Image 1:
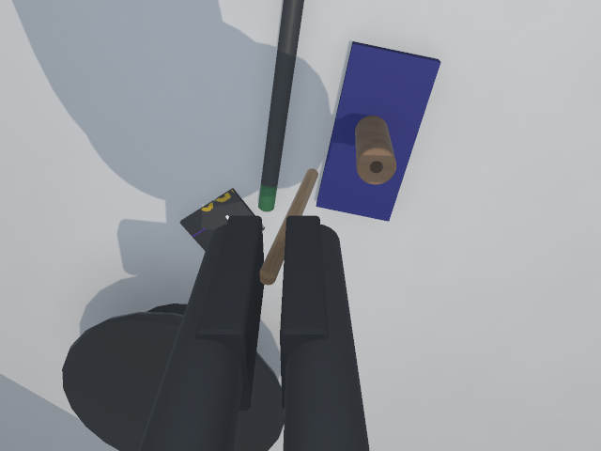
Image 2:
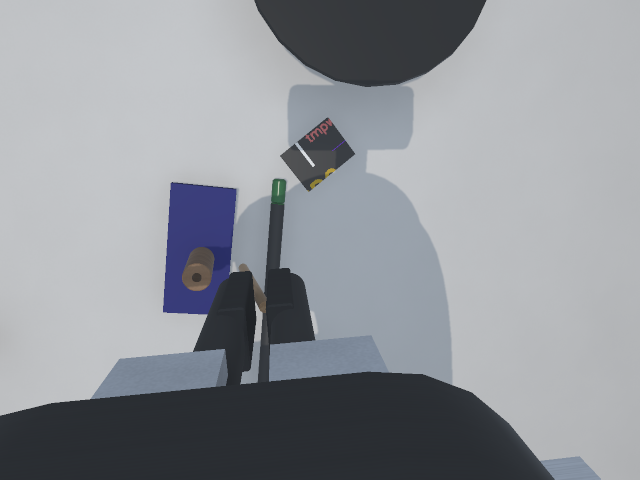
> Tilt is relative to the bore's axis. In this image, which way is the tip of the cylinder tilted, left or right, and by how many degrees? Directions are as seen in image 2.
Left, 6 degrees
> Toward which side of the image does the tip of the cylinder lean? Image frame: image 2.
Left
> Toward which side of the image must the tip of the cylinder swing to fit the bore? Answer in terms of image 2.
Right
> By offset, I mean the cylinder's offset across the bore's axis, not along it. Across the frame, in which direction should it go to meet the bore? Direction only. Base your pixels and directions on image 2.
left
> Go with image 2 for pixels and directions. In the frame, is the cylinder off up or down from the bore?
up
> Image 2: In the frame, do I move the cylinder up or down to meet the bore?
down
